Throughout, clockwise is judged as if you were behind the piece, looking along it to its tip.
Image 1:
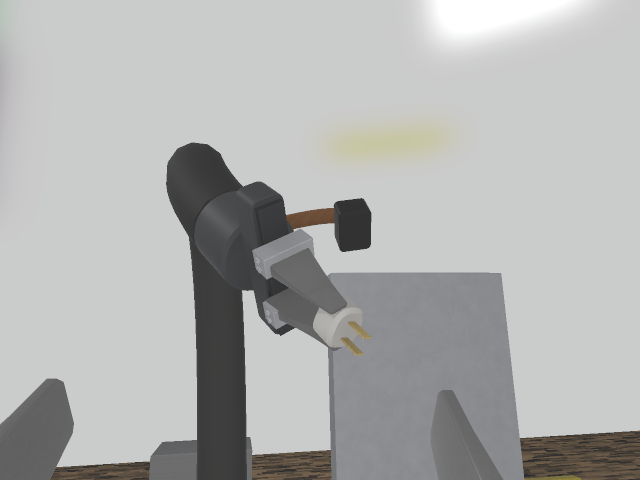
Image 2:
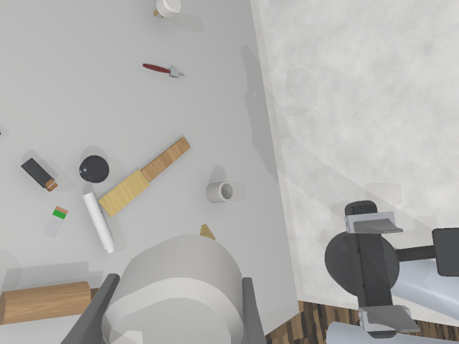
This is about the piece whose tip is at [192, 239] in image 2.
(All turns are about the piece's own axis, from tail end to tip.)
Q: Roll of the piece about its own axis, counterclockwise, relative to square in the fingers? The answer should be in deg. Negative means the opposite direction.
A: 31
